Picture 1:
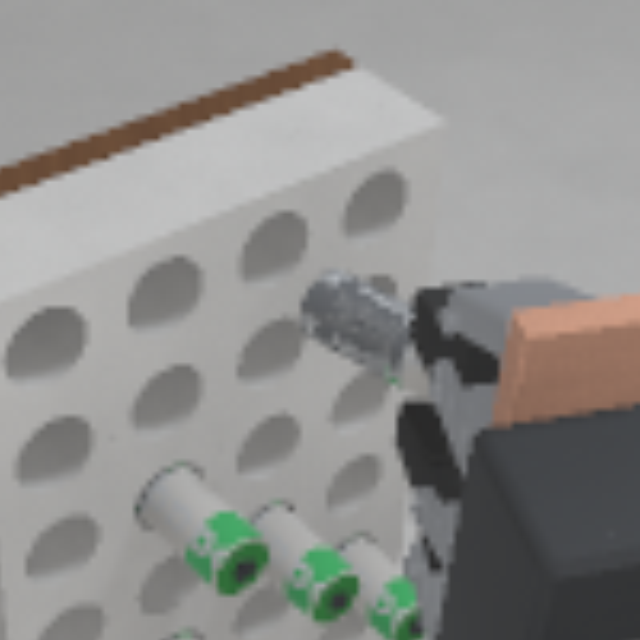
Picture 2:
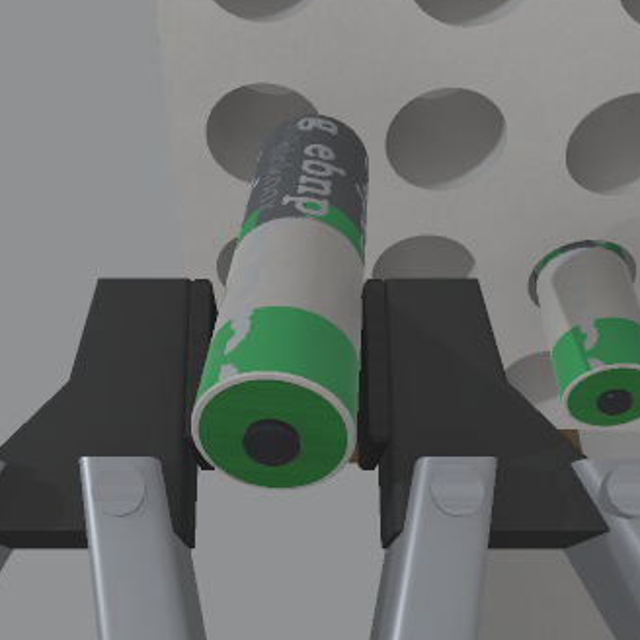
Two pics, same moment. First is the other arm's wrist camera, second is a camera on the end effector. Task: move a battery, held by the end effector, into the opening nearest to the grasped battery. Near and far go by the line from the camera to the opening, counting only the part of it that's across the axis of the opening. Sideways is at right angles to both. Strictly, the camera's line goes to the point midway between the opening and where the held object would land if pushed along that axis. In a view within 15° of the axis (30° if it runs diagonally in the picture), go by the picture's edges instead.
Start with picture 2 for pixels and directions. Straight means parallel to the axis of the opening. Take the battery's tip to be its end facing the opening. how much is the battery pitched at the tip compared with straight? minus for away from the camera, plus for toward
-8°
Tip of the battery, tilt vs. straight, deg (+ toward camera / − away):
-8°
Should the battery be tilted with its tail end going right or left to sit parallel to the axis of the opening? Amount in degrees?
3° right
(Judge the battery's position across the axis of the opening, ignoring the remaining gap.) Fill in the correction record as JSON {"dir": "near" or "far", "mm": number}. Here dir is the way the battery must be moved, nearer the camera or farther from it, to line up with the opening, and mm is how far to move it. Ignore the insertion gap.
{"dir": "far", "mm": 3.8}
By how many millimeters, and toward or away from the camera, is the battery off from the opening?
3.8 mm toward the camera.
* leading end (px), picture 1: (323, 302)
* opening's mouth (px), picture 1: (274, 250)
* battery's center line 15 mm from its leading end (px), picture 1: (382, 333)
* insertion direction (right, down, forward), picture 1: [-0.63, -0.52, 0.58]
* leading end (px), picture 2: (313, 165)
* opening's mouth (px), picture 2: (265, 137)
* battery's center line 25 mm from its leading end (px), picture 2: (297, 273)
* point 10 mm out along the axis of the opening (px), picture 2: (260, 179)
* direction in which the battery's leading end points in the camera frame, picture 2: [0.09, -0.64, 0.76]
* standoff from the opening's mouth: 11.2 mm
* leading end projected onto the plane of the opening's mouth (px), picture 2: (315, 117)
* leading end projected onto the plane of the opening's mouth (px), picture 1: (287, 274)
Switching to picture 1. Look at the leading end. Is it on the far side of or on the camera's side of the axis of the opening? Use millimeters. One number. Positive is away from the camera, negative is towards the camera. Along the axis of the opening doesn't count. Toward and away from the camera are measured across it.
7.5
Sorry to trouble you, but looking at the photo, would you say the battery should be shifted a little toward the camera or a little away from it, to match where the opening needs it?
toward
